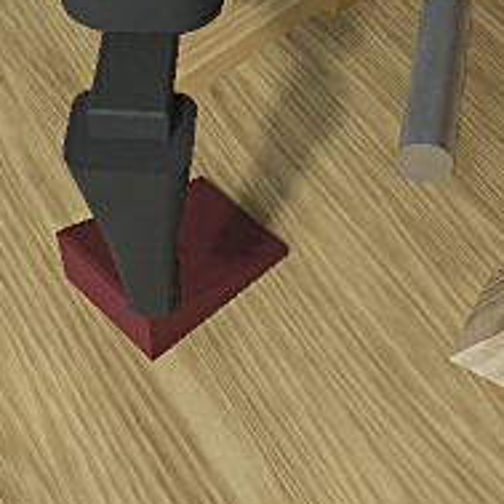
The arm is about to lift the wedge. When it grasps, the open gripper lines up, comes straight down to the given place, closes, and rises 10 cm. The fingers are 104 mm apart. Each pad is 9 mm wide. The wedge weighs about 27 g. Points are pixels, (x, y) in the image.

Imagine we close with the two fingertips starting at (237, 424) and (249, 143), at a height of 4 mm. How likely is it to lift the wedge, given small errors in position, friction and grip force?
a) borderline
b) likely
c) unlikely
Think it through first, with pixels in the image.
Way in: clear.
The fingers overlap it by 8 mm from their tips.
They meet a corner or a slope.
That's too steep for friction to hold.
Answer: c
